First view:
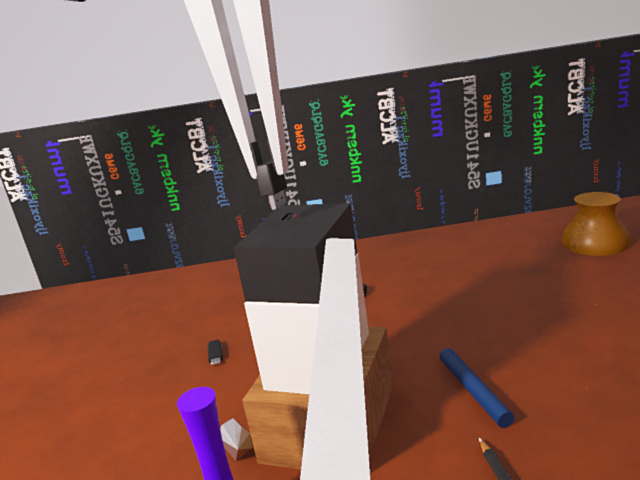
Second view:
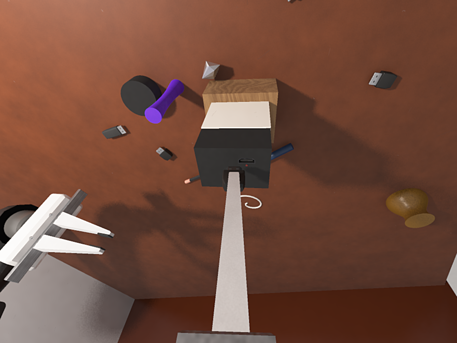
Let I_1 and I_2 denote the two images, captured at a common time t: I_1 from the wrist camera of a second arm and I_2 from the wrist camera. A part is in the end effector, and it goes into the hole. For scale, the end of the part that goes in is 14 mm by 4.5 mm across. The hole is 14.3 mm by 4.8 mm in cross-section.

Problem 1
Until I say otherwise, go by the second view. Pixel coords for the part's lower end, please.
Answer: (233, 168)

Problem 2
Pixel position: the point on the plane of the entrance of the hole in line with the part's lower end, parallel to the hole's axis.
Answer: (234, 160)

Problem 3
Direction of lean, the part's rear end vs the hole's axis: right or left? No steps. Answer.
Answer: Right

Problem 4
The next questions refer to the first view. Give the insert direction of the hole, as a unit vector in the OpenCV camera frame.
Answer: [0.14, 0.92, 0.37]

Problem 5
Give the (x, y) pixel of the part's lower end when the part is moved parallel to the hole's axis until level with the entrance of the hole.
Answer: (281, 222)

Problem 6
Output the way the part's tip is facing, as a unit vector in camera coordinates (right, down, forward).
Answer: [0.22, 0.94, 0.26]

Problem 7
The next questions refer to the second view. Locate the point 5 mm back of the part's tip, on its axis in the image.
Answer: (233, 171)

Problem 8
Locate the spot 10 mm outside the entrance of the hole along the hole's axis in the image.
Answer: (246, 168)

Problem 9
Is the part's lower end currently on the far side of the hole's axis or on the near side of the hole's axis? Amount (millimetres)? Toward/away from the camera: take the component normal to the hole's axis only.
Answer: Far side, 1.5 mm

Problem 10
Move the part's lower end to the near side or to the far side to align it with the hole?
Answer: Near side

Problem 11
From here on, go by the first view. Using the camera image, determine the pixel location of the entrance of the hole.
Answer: (287, 216)

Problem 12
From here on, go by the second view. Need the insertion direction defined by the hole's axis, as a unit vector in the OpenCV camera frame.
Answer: [0.11, -0.66, 0.74]

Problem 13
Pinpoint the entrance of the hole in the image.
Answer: (246, 160)

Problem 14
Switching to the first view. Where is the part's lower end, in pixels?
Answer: (278, 206)
